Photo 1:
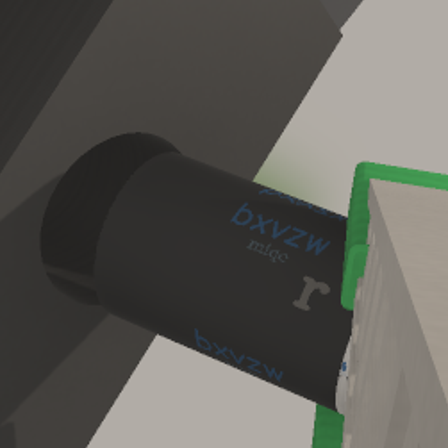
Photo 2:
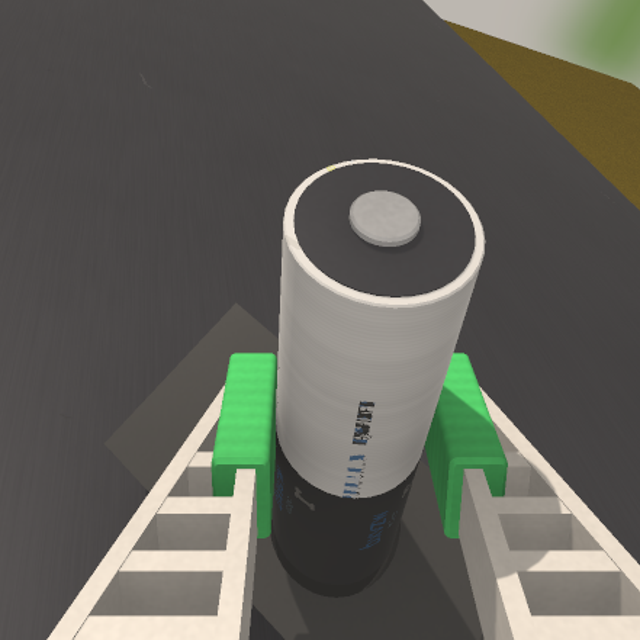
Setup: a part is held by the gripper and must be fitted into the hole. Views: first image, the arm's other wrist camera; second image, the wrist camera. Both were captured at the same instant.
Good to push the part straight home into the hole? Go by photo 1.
No. Tilt the part's rear end 8 deg toward the bottom of the picture and 14 deg toward the viewer, pivoting on its tip. Then slide it straight in.
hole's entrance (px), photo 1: (123, 221)
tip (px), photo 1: (147, 234)
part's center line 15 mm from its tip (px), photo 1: (256, 278)
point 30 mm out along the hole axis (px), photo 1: (304, 328)
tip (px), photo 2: (334, 513)
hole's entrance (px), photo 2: (334, 516)
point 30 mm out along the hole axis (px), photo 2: (341, 490)
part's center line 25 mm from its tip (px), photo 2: (347, 439)
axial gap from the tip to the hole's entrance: 4 mm
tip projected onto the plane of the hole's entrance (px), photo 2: (333, 516)
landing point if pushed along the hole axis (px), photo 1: (123, 220)
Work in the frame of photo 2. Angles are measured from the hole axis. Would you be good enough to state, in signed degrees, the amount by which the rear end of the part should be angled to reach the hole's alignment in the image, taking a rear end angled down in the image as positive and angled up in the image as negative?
+16°
